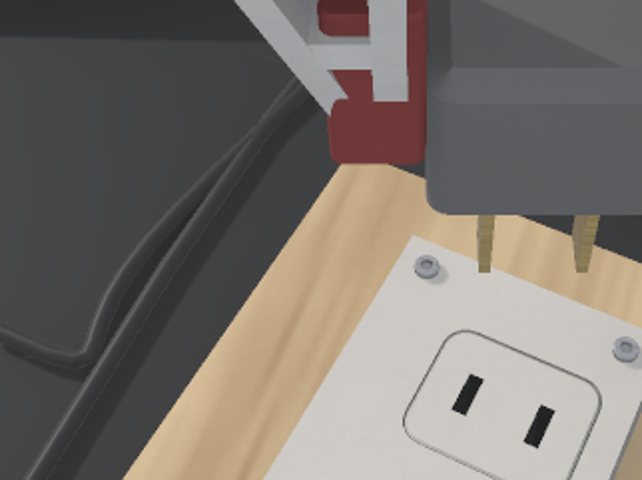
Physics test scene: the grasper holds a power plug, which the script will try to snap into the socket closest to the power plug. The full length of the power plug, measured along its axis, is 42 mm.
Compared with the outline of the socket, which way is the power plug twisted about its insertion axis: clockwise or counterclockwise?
It's twisted counterclockwise.

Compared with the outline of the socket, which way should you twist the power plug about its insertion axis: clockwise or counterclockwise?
Twist it clockwise.

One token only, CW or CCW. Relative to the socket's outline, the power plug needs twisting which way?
CW

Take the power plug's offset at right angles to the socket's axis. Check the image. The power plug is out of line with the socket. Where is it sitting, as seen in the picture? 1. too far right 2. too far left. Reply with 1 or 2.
1

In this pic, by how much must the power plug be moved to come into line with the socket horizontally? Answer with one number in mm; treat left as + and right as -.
+1 mm
